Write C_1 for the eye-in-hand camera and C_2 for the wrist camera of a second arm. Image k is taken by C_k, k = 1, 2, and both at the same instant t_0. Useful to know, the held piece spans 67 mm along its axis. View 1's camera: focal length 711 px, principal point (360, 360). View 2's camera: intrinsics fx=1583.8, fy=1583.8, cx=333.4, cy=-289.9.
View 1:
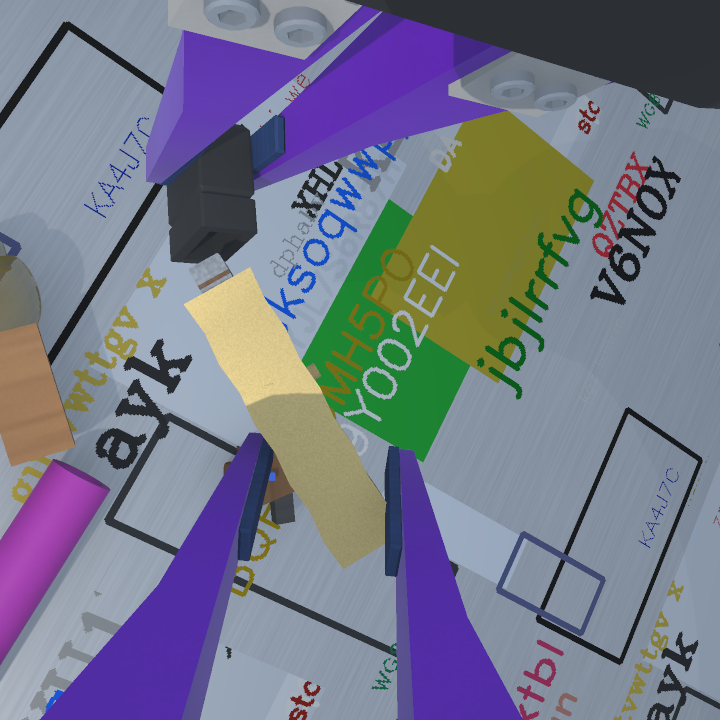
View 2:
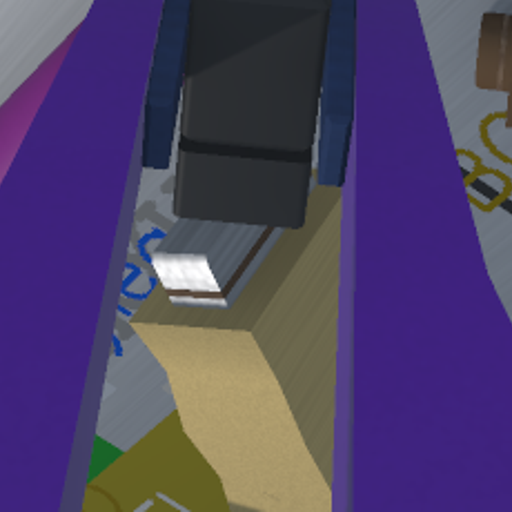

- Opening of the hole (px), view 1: (212, 247)
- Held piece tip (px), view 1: (207, 265)
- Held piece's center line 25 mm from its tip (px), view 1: (268, 369)
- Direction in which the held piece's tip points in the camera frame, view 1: [-0.50, -0.87, -0.06]
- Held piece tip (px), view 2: (223, 193)
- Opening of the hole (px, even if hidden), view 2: (245, 148)
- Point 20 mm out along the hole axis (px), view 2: (227, 317)
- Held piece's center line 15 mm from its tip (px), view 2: (282, 316)
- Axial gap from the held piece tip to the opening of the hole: 0.45 cm
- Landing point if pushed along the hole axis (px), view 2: (227, 154)
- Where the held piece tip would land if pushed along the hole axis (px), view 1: (206, 244)
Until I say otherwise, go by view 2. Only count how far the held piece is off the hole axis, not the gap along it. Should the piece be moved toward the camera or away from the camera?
away from the camera
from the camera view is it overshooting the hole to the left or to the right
to the left
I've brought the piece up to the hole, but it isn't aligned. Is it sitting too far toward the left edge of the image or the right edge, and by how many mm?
The left edge, 1.6 mm
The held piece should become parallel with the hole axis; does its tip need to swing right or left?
Right
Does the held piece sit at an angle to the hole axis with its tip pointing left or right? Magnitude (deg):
27.6° left
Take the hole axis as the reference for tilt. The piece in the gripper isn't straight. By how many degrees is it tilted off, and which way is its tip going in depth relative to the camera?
2.2°, tip away from the camera
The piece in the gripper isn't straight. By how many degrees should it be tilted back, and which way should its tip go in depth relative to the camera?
2.2°, tip toward the camera
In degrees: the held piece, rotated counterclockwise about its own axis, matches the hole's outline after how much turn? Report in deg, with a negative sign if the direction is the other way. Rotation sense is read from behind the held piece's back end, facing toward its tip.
-28.3
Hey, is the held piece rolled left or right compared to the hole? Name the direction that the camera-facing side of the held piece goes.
Left
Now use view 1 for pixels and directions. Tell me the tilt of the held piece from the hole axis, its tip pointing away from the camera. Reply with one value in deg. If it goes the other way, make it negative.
-8.2
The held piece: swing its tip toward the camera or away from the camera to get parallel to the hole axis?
Away
